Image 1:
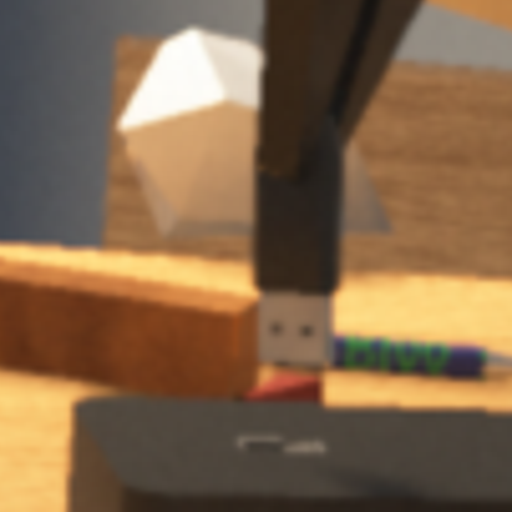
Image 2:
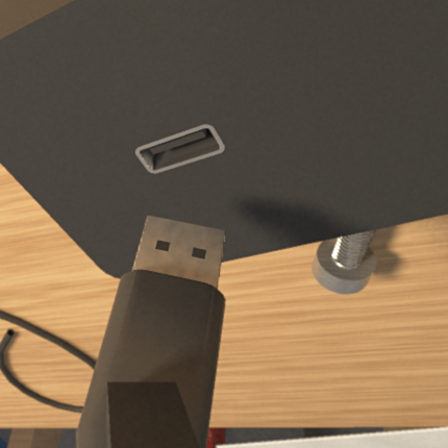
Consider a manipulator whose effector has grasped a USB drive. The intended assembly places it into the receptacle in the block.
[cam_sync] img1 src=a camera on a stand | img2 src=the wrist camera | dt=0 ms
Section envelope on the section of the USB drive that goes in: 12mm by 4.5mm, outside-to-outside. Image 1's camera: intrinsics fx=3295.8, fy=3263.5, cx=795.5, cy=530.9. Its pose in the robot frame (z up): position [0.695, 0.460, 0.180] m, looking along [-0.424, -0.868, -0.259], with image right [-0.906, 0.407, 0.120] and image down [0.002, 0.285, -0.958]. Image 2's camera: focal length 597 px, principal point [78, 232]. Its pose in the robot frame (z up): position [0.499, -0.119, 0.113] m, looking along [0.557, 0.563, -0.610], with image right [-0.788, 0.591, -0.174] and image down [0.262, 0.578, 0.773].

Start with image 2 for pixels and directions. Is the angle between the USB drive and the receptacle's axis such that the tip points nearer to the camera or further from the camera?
Further

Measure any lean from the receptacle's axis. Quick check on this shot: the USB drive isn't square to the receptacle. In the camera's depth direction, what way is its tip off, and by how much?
Away from the camera, 4°

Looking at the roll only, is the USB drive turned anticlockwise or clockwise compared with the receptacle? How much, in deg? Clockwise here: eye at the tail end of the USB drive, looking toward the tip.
33 degrees clockwise

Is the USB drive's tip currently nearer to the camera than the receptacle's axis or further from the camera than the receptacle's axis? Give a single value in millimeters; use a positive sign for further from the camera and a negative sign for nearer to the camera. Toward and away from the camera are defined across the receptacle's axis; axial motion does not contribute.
2.5

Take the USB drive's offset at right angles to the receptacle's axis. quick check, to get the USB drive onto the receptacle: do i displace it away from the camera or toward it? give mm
toward the camera, 2.5 mm

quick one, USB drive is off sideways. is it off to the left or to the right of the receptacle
to the right

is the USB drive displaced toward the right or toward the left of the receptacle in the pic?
toward the right

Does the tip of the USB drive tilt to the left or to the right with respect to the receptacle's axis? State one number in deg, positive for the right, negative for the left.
5

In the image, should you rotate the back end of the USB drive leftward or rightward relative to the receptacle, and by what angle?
Rightward, 5°

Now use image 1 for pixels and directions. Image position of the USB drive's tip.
[295, 362]

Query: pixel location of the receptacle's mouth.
[281, 445]

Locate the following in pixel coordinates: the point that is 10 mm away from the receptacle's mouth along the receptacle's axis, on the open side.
[285, 388]

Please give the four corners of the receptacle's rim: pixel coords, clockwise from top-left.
[240, 440], [314, 442], [321, 450], [246, 448]

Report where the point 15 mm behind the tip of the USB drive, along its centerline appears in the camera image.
[297, 273]

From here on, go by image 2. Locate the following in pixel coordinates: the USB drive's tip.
[184, 231]

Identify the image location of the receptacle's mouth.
[179, 150]

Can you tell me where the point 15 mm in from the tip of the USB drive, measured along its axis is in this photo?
[168, 309]

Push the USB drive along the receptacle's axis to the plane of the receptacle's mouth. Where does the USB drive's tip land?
[190, 161]

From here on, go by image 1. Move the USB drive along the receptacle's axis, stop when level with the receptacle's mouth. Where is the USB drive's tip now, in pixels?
[288, 450]
